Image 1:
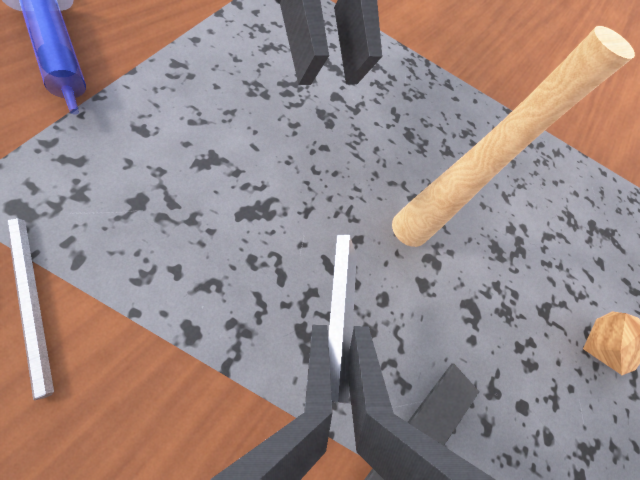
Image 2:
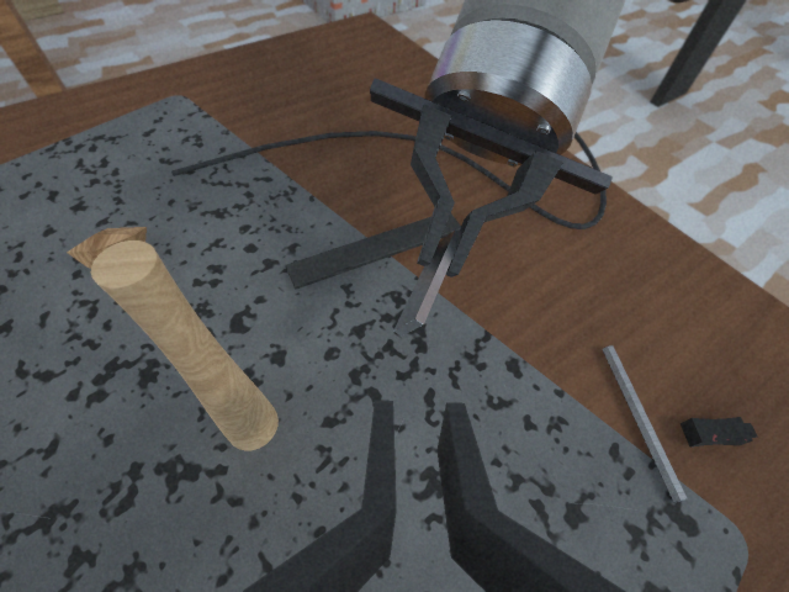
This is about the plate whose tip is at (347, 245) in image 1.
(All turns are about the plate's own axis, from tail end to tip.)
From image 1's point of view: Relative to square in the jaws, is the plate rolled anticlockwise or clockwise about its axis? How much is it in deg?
anticlockwise, 18.5°
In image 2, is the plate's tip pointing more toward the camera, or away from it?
toward
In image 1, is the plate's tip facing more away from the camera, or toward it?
away
